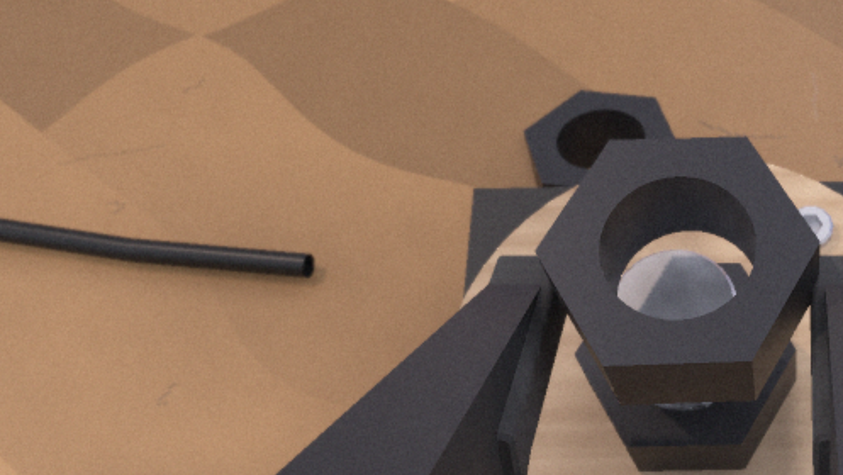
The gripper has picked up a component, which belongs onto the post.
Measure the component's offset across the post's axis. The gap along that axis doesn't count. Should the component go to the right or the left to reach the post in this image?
The left
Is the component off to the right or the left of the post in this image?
The right
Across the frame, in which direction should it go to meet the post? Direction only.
left
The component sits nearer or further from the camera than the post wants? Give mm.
Nearer, 2.1 mm.
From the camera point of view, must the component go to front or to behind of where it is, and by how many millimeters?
To behind, 2.1 mm
